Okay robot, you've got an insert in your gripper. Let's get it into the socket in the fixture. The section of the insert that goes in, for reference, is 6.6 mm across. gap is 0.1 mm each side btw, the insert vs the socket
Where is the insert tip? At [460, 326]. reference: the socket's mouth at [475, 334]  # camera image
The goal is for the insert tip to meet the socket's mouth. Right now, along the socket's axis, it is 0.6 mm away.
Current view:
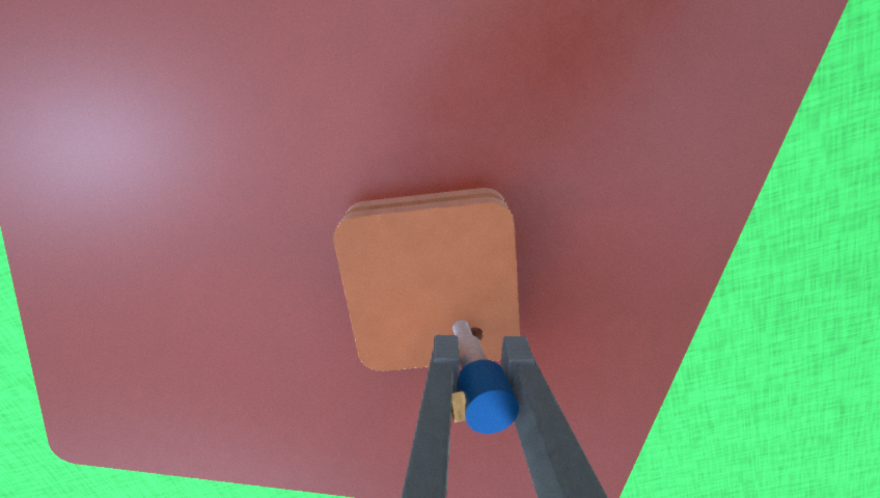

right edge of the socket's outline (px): [483, 333]
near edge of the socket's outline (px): [474, 327]
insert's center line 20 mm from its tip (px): [471, 355]
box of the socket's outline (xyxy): [466, 327, 483, 341]
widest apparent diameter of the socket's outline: 17 px
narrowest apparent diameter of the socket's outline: 14 px
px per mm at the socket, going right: 2.4
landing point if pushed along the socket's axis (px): [460, 326]
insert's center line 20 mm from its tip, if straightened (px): [463, 356]
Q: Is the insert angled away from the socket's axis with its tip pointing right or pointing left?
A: left
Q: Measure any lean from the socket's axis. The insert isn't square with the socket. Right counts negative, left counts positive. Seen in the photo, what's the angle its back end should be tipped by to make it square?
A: 8°
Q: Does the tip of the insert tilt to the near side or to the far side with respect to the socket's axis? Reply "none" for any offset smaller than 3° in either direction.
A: none
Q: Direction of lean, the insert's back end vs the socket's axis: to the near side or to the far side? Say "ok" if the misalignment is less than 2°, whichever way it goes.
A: ok
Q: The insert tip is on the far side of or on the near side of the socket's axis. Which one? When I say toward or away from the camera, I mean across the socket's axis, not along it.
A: near side
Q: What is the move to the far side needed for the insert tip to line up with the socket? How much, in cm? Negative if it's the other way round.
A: 0.49
